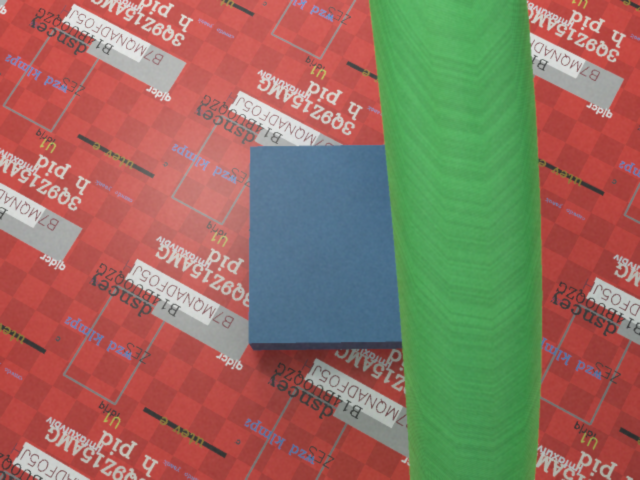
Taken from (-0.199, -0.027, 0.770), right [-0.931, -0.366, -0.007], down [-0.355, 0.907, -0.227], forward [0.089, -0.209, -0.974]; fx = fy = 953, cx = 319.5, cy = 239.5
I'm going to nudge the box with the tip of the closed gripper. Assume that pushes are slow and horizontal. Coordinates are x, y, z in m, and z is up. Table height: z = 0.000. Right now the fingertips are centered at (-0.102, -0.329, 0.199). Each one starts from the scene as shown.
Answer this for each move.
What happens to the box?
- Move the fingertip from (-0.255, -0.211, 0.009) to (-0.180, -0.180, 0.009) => It slides, and turns clockwise by about 15° (seen from above).
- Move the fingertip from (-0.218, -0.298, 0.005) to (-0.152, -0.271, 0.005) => It slides, and turns counterclockwise by about 20° (seen from above).
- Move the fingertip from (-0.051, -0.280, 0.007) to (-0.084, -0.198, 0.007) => It slides, and turns counterclockwise by about 20° (seen from above).
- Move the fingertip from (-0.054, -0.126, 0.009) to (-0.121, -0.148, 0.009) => It slides, and turns counterclockwise by about 10° (seen from above).
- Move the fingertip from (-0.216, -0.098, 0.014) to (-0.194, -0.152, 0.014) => It slides, and turns counterclockwise by about 10° (seen from above).
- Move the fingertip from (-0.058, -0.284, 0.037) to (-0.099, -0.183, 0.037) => It slides, and turns counterclockwise by about 25° (seen from above).
